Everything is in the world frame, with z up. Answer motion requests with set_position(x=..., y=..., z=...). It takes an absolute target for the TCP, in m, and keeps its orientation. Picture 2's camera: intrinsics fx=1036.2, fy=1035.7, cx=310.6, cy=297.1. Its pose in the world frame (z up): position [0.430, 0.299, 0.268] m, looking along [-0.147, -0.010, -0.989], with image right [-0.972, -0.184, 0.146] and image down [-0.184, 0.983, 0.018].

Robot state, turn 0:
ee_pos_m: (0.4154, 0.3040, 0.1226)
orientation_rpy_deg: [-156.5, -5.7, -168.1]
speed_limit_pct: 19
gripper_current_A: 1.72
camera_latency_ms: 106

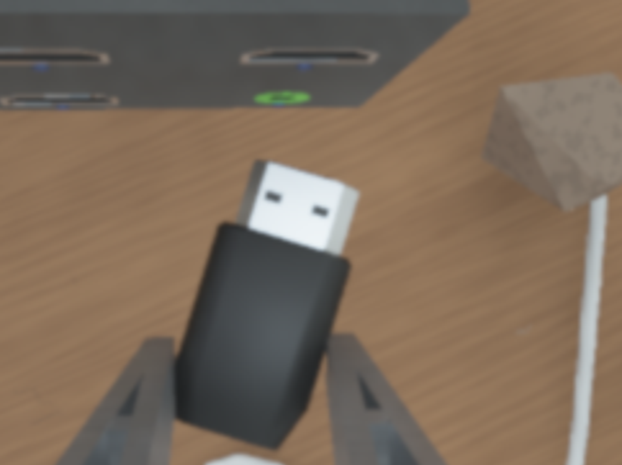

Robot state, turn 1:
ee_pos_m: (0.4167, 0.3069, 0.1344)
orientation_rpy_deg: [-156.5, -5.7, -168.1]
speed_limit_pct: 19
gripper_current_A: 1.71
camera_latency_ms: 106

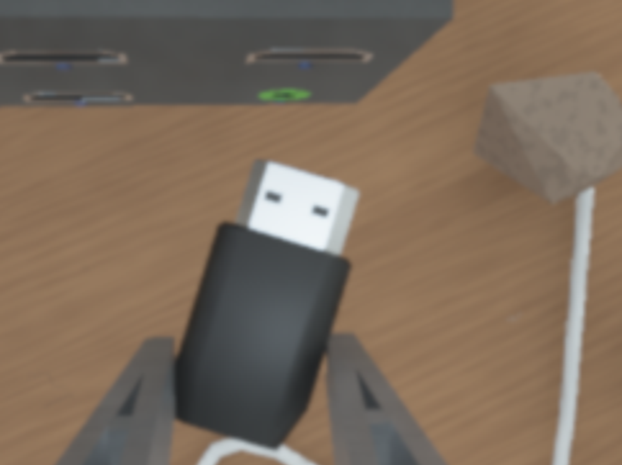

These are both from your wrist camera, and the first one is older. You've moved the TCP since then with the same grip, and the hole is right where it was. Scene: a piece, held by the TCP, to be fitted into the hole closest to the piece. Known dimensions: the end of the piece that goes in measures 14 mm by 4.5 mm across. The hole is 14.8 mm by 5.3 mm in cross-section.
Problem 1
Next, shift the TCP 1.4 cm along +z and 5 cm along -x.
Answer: set_position(x=0.3667, y=0.3069, z=0.1484)

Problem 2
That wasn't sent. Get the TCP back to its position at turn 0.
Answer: set_position(x=0.4154, y=0.3040, z=0.1226)
